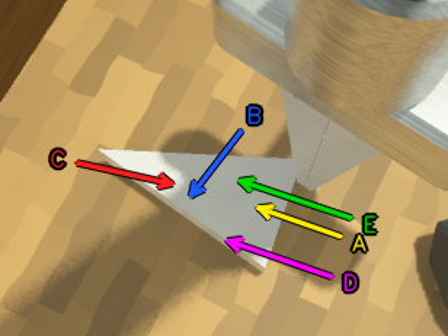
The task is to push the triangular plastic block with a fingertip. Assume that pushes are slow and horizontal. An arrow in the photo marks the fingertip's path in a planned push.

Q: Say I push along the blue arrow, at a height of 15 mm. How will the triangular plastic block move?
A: It slides, and turns counterclockwise by about 30° (seen from above).

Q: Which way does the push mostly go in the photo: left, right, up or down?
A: down

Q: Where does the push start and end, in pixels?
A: From (241, 131) to (191, 195)
